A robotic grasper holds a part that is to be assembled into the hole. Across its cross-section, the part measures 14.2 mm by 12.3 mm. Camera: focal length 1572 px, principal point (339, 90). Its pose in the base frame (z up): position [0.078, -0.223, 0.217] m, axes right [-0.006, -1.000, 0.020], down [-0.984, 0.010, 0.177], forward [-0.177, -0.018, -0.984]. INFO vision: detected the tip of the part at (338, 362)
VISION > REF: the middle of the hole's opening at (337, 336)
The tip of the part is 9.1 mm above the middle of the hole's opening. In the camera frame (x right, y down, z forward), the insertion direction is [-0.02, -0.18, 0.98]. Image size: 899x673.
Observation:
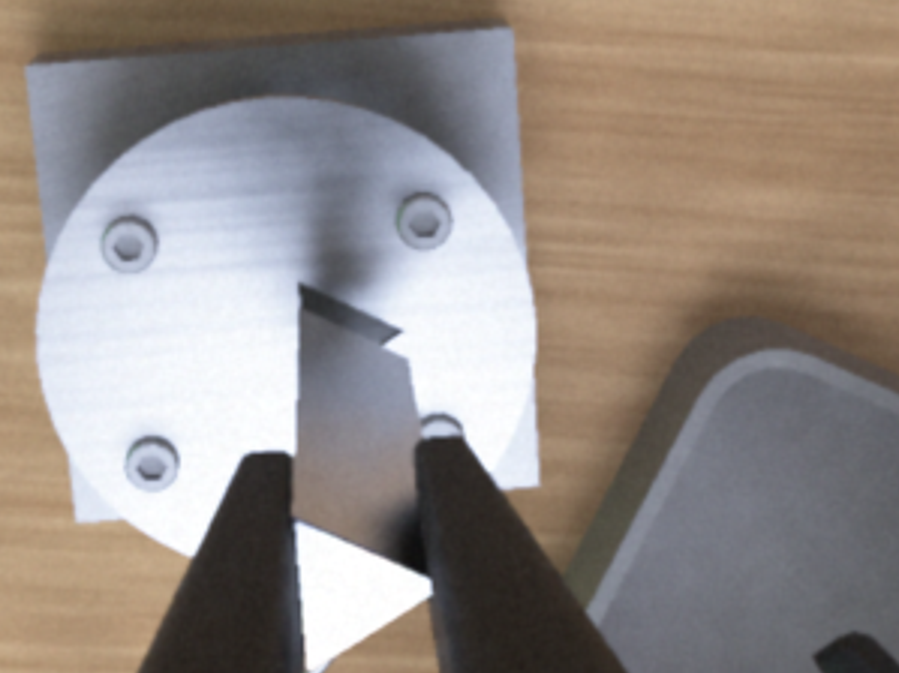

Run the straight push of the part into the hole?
Yes. It's lined up and straight, so push it straight in.
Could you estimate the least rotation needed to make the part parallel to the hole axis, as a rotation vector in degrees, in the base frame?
[0, 0, 0]
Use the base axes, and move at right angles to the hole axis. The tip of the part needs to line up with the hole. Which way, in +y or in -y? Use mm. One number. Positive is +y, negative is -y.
0.0
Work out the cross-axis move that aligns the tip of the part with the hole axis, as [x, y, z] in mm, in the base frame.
[0.0, 0.0, 0.0]
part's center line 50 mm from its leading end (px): (348, 572)
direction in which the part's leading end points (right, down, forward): [-0.02, -0.18, 0.98]
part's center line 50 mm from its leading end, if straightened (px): (349, 569)
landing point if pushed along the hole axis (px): (337, 336)
